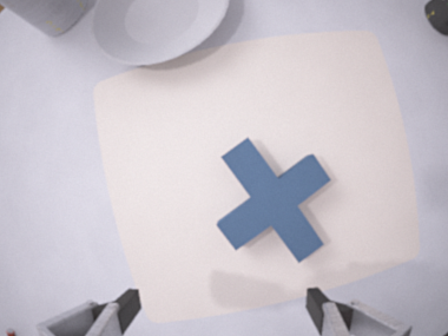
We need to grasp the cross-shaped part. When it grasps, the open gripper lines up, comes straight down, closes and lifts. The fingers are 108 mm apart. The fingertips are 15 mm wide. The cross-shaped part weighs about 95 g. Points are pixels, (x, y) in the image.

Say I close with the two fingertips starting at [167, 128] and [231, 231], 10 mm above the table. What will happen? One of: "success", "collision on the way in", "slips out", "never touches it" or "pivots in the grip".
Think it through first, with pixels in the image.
Way in: a finger hits the cross-shaped part at [231, 244].
Answer: collision on the way in
